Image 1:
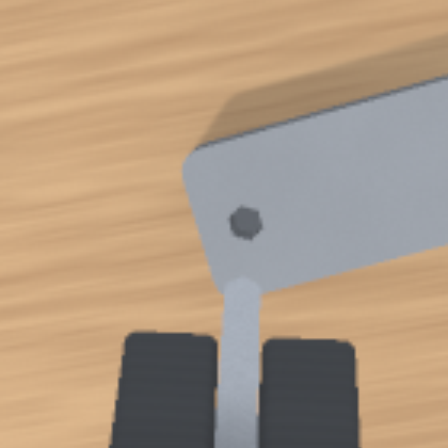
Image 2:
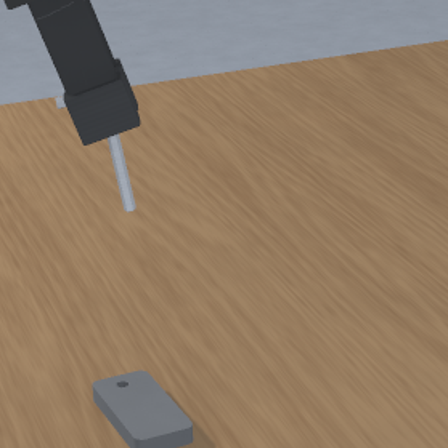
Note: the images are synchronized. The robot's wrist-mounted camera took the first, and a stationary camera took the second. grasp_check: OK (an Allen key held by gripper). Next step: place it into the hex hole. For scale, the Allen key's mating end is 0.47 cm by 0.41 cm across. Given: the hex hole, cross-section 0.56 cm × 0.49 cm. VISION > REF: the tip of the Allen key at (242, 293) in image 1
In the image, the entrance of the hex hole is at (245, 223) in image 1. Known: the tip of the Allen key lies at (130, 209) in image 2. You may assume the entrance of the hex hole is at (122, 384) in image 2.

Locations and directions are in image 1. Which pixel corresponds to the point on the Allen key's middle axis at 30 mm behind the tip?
(237, 402)

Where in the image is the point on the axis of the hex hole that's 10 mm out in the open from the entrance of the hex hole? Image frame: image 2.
(121, 363)

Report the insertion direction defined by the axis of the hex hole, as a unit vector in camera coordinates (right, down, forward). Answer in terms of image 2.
[0.06, 0.91, 0.41]

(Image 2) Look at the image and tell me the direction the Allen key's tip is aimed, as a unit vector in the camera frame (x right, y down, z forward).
[0.21, 0.84, 0.49]

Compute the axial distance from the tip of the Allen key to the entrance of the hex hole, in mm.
82.9 mm

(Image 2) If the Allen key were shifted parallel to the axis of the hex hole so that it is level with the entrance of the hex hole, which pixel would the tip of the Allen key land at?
(141, 392)

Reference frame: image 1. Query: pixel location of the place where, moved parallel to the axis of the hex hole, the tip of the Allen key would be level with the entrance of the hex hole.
(299, 181)

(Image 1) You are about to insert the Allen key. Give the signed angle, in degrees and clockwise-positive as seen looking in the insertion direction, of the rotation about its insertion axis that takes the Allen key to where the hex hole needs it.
-19°

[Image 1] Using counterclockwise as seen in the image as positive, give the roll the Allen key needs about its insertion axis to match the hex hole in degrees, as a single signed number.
19

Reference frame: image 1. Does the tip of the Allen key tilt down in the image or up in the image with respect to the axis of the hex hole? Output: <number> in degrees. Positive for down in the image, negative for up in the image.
-9

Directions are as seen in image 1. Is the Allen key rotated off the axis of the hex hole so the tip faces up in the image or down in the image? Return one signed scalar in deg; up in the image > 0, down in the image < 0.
9

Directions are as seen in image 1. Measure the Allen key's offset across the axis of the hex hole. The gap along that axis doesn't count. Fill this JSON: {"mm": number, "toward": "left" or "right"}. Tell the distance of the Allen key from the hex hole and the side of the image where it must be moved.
{"mm": 8.6, "toward": "left"}

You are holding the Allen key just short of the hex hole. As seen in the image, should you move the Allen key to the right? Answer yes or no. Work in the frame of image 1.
No

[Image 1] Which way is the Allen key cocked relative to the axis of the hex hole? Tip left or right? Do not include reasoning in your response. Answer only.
Left

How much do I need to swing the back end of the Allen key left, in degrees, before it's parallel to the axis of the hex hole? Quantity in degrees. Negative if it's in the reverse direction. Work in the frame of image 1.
5

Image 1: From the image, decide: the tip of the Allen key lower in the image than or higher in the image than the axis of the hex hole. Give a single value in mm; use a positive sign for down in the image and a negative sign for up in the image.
-6.9

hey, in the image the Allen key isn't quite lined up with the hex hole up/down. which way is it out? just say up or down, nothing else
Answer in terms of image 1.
up

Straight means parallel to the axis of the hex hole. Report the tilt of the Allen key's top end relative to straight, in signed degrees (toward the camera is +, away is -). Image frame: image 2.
+6°

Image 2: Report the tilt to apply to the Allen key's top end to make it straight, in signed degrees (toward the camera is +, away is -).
-6°
